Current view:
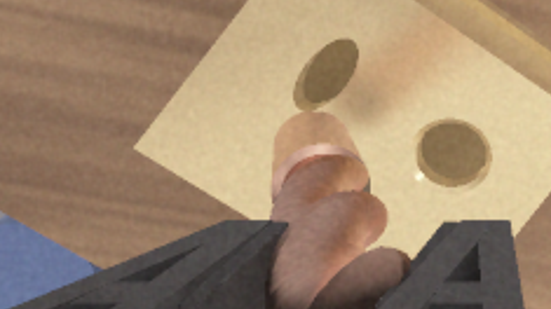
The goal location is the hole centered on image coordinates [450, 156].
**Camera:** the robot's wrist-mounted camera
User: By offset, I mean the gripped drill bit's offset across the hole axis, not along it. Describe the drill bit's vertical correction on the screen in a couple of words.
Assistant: Move it down
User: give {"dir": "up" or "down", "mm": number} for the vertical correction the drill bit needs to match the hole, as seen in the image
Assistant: {"dir": "down", "mm": 7.6}
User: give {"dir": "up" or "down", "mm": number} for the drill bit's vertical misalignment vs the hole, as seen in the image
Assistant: {"dir": "up", "mm": 7.6}
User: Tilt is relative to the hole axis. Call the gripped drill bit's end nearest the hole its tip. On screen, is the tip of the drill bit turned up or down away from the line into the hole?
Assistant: down
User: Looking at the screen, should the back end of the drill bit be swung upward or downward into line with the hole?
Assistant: downward
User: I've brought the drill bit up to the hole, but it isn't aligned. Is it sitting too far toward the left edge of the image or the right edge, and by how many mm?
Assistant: The left edge, 19.0 mm
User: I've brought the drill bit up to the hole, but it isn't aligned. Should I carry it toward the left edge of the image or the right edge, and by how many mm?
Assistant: The right edge, 19.0 mm
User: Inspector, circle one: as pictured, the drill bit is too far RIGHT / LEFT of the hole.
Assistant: Left
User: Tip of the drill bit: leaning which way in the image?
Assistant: Left
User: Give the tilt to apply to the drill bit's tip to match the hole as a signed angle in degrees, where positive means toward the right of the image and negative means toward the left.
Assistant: +17°
